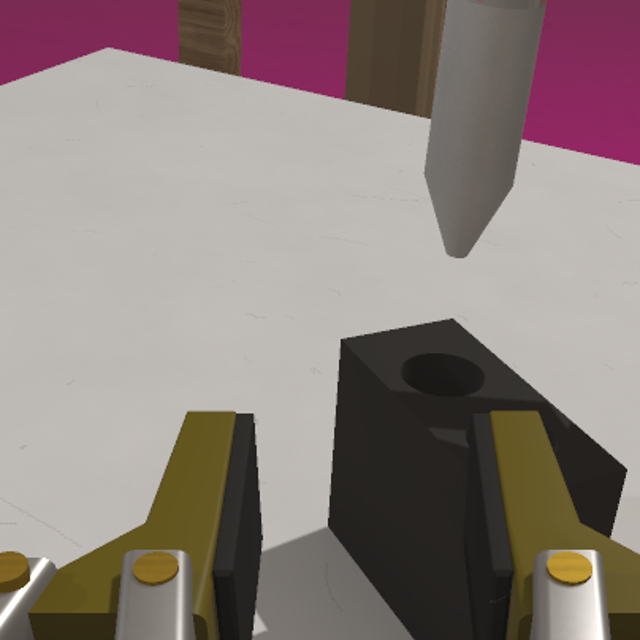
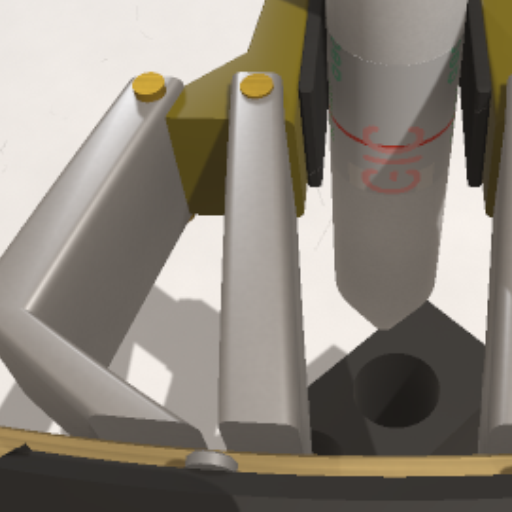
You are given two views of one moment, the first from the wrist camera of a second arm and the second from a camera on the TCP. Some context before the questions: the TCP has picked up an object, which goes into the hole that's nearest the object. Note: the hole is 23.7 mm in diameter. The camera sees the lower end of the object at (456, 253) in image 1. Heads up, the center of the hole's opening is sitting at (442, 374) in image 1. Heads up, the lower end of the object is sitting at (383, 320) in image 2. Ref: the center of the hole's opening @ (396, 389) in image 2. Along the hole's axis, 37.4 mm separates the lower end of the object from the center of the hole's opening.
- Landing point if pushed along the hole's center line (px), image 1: (440, 379)
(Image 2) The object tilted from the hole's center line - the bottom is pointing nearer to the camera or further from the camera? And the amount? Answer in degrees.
Further, 1 degree
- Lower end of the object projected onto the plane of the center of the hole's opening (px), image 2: (385, 390)
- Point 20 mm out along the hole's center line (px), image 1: (451, 309)
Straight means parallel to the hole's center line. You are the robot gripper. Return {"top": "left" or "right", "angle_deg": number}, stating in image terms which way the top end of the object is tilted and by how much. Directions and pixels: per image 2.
{"top": "right", "angle_deg": 2}
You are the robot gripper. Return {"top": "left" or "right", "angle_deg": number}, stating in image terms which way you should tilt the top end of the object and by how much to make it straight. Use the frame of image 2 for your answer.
{"top": "left", "angle_deg": 2}
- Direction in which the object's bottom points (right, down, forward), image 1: [-0.10, 0.83, 0.55]
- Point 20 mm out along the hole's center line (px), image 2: (396, 354)
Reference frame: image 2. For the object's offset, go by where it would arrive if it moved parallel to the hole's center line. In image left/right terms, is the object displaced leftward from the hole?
Yes
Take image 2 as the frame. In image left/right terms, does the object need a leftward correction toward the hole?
No
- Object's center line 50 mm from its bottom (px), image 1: (488, 52)
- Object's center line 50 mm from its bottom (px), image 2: (388, 190)
